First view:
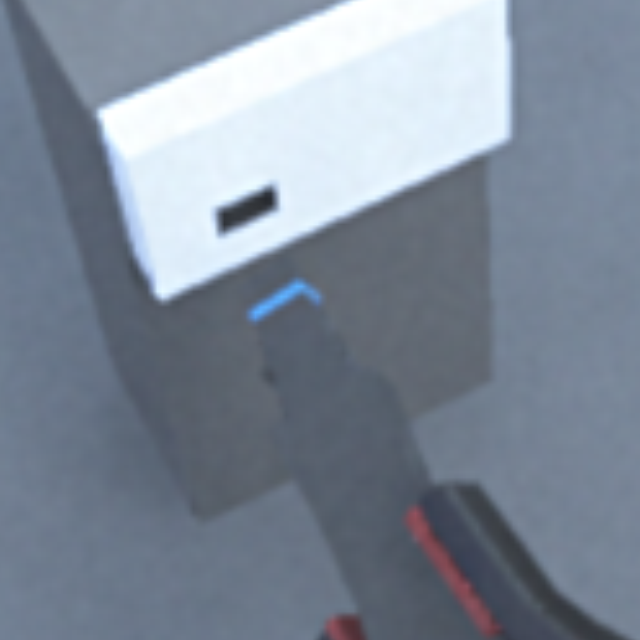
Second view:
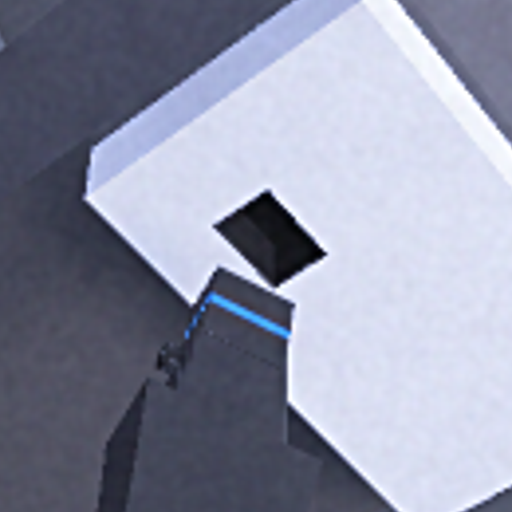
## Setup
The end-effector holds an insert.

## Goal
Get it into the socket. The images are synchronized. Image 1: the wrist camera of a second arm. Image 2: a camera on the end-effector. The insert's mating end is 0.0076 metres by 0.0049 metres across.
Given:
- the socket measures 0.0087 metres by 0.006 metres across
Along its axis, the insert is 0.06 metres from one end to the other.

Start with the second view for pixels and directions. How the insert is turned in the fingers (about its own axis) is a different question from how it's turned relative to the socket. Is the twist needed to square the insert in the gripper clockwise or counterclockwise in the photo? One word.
counterclockwise
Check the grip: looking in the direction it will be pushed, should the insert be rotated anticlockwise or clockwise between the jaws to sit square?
It should be rotated anticlockwise between the jaws.
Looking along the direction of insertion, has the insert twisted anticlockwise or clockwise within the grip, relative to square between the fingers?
clockwise
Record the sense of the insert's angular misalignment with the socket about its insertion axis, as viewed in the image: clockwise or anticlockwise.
anticlockwise
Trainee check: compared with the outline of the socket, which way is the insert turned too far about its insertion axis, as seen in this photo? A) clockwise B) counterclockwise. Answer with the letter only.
B
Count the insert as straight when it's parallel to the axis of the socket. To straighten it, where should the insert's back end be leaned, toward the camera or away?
It should be leaned away from the camera.
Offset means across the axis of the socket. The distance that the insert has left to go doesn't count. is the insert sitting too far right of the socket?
no
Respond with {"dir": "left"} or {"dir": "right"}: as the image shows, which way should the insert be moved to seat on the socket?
{"dir": "right"}
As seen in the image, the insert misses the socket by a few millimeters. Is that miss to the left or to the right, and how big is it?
To the left, 2 mm
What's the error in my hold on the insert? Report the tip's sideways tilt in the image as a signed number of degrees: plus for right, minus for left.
5.9°
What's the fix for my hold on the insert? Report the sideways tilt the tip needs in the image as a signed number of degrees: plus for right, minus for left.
-5.9°
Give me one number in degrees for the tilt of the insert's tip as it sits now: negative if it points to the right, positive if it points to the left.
-5.9°
